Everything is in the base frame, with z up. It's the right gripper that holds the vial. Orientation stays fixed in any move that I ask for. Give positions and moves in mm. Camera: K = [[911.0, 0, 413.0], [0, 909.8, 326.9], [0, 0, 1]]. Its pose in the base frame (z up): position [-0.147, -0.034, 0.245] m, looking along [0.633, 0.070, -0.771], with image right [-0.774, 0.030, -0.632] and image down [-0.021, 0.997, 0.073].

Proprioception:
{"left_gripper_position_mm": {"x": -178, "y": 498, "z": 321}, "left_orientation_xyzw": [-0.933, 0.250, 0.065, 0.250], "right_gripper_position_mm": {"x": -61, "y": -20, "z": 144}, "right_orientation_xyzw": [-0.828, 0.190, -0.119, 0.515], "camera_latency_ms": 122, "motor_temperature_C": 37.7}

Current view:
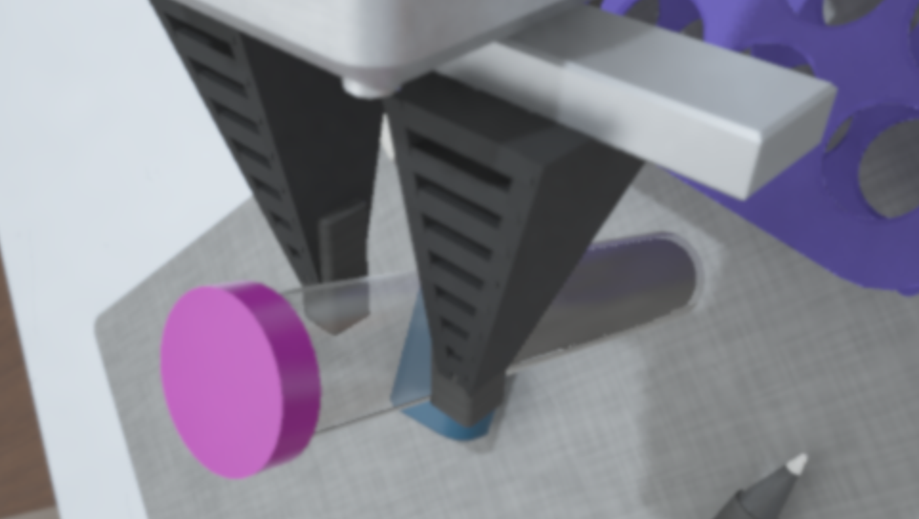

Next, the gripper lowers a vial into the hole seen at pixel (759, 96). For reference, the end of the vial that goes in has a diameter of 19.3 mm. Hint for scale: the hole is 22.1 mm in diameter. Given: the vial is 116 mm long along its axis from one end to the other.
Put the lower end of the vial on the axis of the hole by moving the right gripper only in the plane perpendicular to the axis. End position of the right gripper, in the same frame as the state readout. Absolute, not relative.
{"x": -78, "y": -56, "z": 144}
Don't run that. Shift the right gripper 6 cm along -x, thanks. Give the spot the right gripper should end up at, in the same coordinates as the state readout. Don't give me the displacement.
{"x": -121, "y": -20, "z": 144}
